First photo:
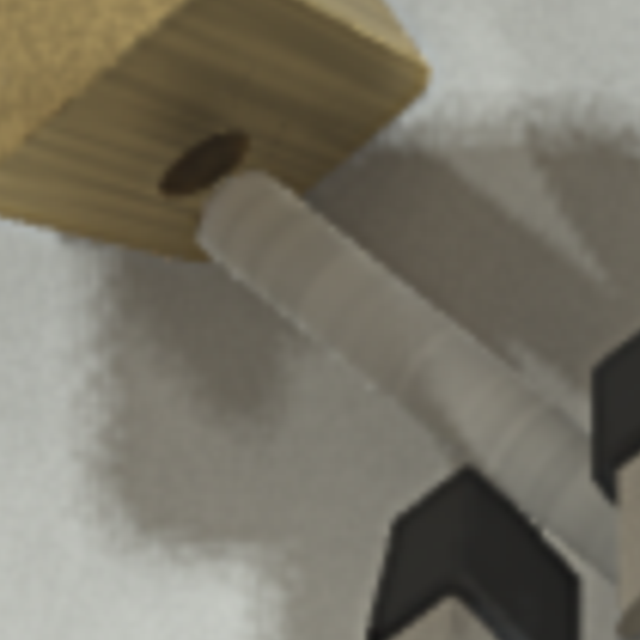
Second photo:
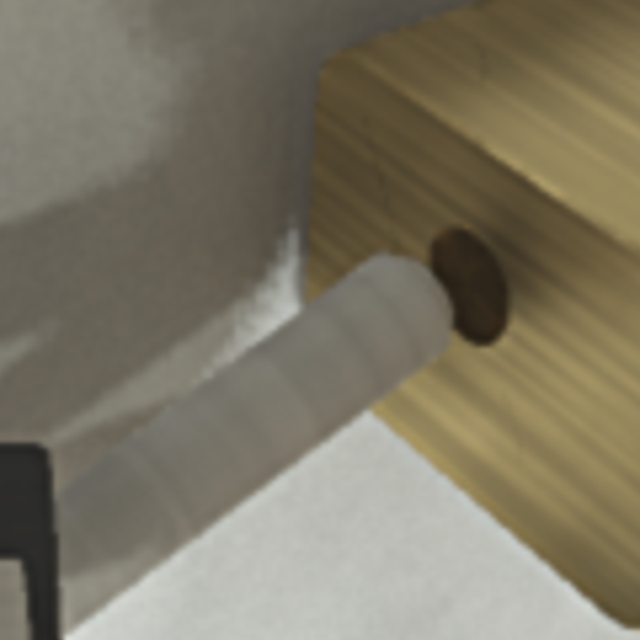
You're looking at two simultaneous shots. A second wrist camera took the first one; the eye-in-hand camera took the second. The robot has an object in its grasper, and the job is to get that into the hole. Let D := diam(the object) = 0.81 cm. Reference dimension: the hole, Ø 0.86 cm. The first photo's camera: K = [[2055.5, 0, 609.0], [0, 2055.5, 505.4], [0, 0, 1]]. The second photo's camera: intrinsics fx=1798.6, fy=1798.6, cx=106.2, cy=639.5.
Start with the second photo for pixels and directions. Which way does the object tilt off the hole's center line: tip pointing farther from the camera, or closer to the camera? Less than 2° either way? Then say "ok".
closer
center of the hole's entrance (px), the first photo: x=205, y=165
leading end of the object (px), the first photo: x=223, y=201
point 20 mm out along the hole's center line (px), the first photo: x=334, y=360
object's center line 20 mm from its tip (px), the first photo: x=400, y=345
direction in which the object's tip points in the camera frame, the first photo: [-0.75, -0.61, 0.25]
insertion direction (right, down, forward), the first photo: [-0.55, -0.82, 0.17]
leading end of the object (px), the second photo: x=426, y=291
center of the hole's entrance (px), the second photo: x=468, y=286
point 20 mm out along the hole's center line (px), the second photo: x=224, y=391
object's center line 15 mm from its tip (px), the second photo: x=251, y=421
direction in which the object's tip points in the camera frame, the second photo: [0.79, -0.60, 0.11]
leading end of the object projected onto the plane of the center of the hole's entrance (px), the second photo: x=464, y=275
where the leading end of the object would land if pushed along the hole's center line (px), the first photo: x=202, y=170
